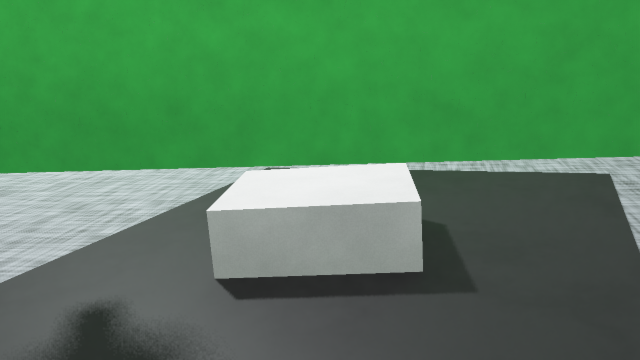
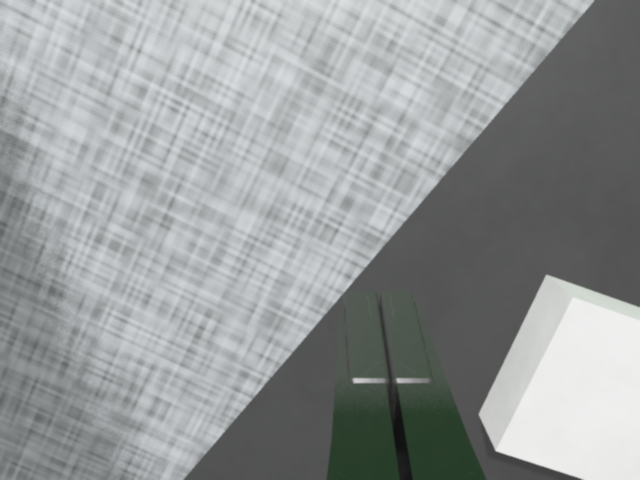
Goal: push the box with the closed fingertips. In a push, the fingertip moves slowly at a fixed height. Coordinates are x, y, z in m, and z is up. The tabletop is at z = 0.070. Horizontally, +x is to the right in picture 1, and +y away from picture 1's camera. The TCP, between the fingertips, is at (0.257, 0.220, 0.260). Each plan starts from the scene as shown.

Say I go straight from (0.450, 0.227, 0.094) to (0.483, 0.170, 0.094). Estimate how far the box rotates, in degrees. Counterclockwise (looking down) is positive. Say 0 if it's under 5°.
-27

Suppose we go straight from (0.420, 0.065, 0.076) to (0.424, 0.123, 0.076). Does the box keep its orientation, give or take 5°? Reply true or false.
true

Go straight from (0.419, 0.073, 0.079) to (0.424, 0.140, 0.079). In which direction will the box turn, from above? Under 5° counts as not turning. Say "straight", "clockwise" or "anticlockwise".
straight

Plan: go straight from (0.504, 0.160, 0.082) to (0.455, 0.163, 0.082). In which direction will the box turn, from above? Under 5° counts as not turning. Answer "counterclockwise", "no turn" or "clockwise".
counterclockwise

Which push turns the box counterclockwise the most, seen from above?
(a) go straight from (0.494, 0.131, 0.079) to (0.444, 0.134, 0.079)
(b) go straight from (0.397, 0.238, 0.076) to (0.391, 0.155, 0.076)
(b)

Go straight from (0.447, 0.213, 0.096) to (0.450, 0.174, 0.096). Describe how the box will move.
It slides, and turns clockwise by about 15° (seen from above).
